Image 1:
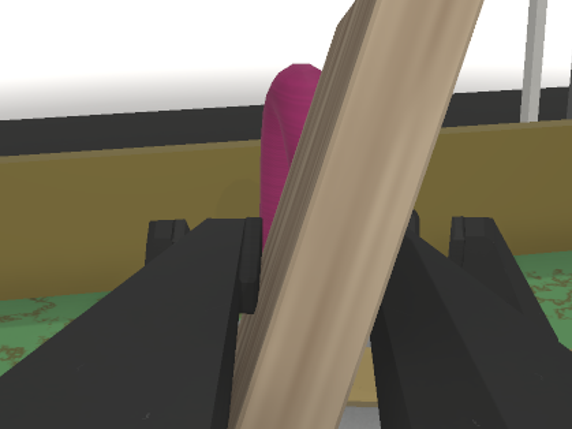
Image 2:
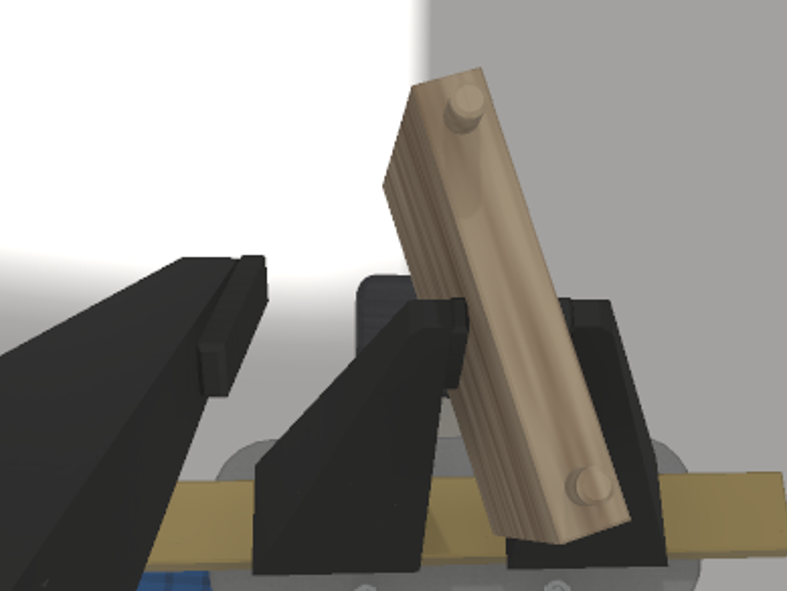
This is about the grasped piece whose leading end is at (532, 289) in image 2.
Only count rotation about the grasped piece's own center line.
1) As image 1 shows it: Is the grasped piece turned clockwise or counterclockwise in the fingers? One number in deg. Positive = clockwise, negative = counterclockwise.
17.1
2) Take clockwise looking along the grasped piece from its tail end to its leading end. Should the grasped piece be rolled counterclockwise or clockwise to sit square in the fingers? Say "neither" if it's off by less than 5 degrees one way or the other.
counterclockwise
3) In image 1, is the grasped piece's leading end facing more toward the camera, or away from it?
away
